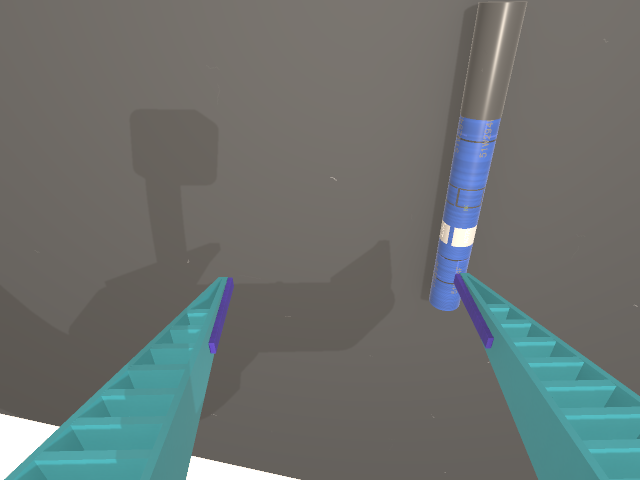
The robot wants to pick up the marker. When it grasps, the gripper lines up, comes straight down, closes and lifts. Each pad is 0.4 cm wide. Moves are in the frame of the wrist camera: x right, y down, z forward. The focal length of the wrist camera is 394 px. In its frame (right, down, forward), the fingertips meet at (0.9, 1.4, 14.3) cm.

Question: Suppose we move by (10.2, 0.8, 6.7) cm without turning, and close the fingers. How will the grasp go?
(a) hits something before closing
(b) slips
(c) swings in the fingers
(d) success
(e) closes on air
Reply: a

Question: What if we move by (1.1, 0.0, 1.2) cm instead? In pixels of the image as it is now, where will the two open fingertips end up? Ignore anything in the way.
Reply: (267, 278) and (471, 275)

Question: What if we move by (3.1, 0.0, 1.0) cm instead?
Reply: (319, 278) and (524, 275)

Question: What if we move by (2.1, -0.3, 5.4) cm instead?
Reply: (298, 263) and (458, 261)

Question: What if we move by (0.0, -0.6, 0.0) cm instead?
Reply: (233, 264) and (454, 261)

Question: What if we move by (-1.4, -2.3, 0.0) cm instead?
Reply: (194, 217) and (414, 214)

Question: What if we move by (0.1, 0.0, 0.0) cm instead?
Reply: (236, 281) and (456, 277)

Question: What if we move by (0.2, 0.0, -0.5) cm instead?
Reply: (236, 283) and (465, 279)
